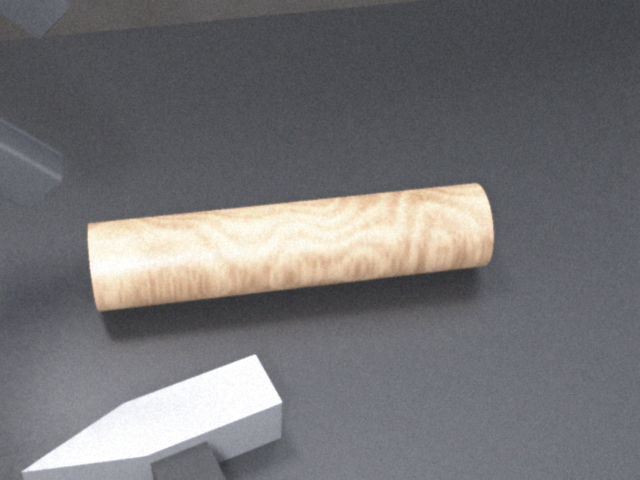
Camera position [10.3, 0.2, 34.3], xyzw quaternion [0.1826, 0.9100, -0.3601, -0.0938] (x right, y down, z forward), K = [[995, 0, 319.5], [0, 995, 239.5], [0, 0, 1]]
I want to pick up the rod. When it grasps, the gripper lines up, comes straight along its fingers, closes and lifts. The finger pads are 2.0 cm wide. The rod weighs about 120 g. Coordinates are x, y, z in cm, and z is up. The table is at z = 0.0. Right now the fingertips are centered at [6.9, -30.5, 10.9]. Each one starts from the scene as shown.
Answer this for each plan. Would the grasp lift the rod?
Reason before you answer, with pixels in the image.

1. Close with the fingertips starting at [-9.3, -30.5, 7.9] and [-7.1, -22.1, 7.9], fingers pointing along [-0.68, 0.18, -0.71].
Open fingertips: [425, 66] and [477, 202]
Their height above the table: 7.9 cm
Way in: clear.
Between the pads: nothing. They close 4.7 cm to the side of it.
Answer: No

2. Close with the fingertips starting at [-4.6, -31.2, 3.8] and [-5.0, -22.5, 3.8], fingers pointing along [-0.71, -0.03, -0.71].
Open fingertips: [317, 152] and [411, 280]
Their height above the table: 3.8 cm
Way in: clear.
The fingers overlap it by 1.0 cm from their tips.
They meet a corner or a slope.
That's too steep for friction to hold.
Answer: No
